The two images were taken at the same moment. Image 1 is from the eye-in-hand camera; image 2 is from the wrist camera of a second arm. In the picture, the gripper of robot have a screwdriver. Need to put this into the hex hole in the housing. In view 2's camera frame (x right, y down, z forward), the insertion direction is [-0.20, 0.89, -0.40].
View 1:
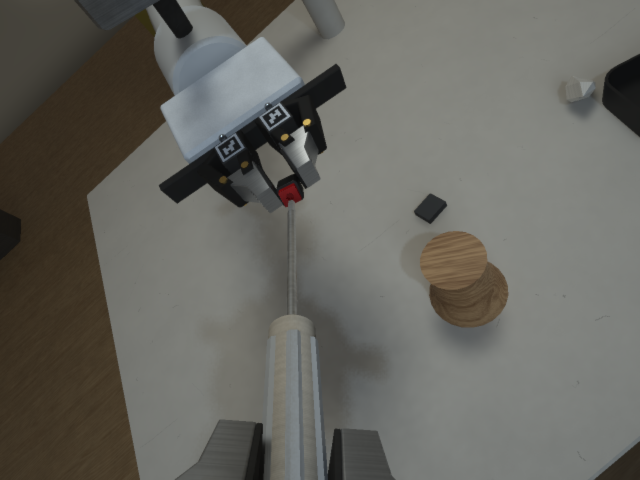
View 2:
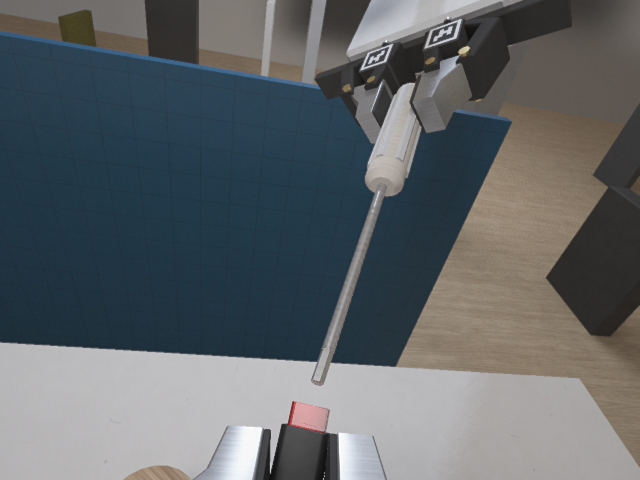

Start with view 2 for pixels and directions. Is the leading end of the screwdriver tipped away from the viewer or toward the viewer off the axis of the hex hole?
Toward
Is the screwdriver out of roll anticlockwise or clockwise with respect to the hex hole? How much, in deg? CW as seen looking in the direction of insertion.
Can't tell exactly from this view: somewhere between 25° clockwise and 7° anticlockwise. I'd look again from closer, or from another side.
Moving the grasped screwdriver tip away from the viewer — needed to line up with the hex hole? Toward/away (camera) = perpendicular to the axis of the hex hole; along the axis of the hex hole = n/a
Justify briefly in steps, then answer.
View 2: leading end at [316, 383], hex hole at [311, 405]
View 1: leading end at [291, 202], hex hole at [289, 196]
Let g be the gap along the axis, d the offset away from view 2's camera, and s the offset to the right in view 2
s ≈ 0.2 mm
In view 2 it looks 5.8 mm out along the axis: 1.0 g - 0.02 d = 5.8
In view 1 it looks 3.2 mm out along the axis: 0.25 g + 0.78 d + 0.57 s = 3.2
Solving: g = 5.8 mm, d = 2.1 mm
Answer: No
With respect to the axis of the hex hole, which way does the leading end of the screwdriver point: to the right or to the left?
Left
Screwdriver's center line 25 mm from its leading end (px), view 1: [291, 229]
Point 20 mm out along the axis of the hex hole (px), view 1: [289, 206]
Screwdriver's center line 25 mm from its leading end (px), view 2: [341, 308]
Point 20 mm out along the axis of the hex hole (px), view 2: [326, 332]
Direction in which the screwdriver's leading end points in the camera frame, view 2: [-0.32, 0.74, -0.59]
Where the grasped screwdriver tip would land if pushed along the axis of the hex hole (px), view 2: [312, 405]
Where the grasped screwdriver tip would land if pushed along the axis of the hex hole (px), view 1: [291, 199]
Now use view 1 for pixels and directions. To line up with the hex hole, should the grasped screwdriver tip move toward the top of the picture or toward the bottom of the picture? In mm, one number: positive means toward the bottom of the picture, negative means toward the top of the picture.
-1.8
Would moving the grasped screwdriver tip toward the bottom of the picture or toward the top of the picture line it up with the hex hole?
Up
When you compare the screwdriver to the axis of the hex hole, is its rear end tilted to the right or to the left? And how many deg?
0°
